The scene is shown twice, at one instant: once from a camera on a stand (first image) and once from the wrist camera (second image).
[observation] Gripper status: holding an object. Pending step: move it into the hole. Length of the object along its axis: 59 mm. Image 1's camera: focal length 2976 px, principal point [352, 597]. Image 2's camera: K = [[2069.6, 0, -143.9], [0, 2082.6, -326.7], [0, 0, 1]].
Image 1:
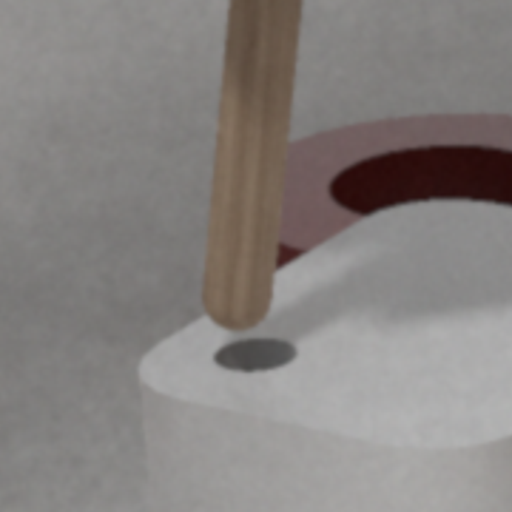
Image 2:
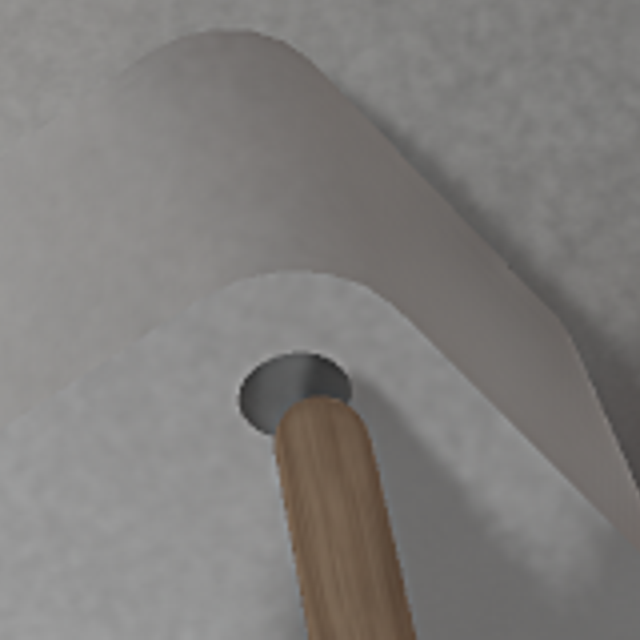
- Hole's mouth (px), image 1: [255, 354]
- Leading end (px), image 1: [234, 328]
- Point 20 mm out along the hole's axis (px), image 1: [238, 134]
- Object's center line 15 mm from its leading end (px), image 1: [250, 161]
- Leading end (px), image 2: [314, 406]
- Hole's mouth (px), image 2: [295, 396]
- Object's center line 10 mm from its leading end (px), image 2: [344, 552]
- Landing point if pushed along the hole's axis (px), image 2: [306, 377]
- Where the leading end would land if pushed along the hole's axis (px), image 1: [236, 355]
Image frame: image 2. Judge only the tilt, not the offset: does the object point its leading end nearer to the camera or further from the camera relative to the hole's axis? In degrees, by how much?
9 degrees nearer
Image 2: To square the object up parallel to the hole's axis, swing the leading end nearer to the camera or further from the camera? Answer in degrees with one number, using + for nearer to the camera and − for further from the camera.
-9
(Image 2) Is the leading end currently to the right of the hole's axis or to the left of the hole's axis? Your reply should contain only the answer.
Right
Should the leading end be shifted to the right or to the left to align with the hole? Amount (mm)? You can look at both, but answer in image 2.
1 mm left
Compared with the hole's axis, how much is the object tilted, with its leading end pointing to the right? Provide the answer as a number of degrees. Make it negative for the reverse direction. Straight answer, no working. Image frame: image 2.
3
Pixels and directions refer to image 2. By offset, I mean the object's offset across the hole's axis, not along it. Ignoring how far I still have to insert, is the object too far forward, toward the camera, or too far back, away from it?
It's too far forward.
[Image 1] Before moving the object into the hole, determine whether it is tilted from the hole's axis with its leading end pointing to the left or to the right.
Left
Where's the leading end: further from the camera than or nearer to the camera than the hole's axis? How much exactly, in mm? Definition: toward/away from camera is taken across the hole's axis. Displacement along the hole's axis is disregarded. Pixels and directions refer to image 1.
0 mm
